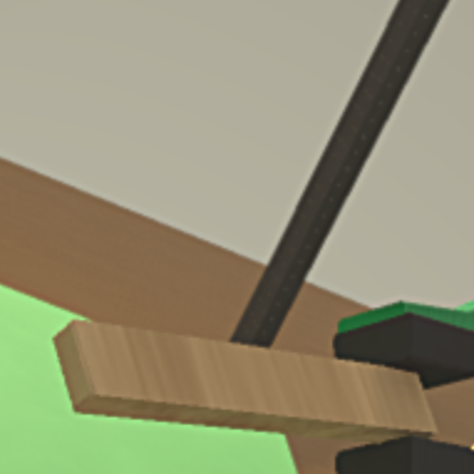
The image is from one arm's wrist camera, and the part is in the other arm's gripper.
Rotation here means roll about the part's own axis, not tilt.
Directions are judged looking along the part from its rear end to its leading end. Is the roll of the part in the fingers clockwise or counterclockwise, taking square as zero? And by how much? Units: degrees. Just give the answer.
Clockwise, 18 degrees
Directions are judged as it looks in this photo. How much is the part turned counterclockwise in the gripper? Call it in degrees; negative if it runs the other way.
+18
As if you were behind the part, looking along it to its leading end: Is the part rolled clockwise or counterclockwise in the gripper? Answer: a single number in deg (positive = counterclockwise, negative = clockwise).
-18
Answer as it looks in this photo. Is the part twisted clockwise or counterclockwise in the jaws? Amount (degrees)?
Counterclockwise, 18 degrees
